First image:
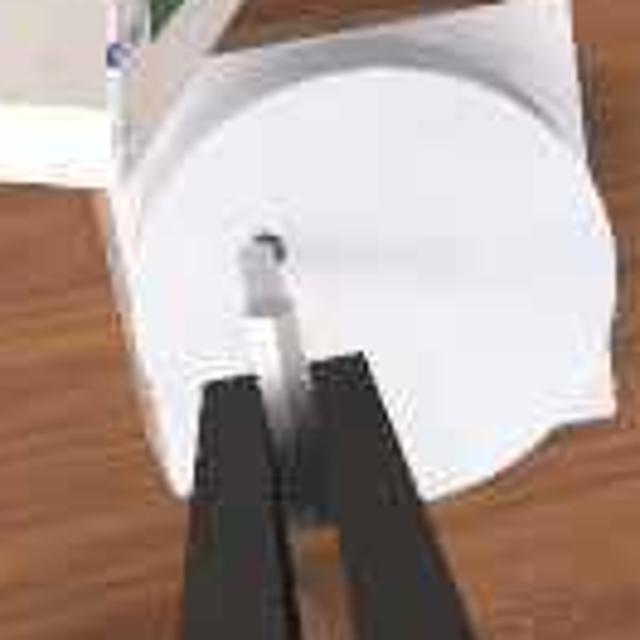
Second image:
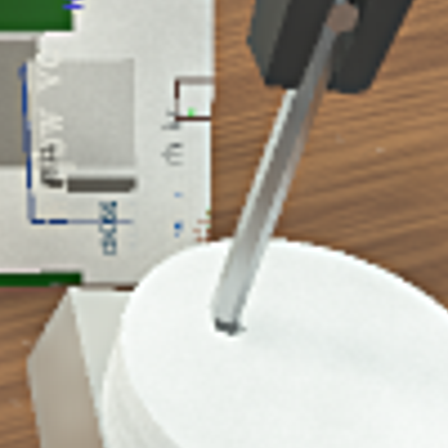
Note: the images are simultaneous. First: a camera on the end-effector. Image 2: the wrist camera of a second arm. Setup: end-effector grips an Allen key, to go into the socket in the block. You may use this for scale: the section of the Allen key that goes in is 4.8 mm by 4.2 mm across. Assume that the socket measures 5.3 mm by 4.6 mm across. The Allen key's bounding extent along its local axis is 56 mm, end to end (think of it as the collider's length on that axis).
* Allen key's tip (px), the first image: (257,256)
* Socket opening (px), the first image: (265,251)
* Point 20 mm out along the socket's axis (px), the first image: (278,326)
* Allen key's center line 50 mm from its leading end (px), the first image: (304,475)
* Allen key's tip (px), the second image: (223,314)
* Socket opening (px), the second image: (228,324)
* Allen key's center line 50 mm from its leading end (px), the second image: (329,29)
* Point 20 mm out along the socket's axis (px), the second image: (265,218)
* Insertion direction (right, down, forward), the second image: [-0.25, 0.81, 0.53]
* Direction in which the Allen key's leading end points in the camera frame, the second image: [-0.26, 0.82, 0.51]
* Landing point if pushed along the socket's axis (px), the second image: (220,322)
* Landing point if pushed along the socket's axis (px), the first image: (256,251)
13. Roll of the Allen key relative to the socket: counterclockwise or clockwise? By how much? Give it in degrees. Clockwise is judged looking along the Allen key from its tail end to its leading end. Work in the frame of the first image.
Hard to tell from this view: somewhere between 9° clockwise and 22° counterclockwise. I'd look again from closer, or from another side.
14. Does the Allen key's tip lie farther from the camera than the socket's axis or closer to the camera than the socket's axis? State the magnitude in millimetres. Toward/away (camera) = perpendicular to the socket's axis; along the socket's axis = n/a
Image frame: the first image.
0 mm
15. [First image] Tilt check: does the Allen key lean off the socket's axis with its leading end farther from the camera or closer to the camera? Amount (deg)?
Farther, 1°
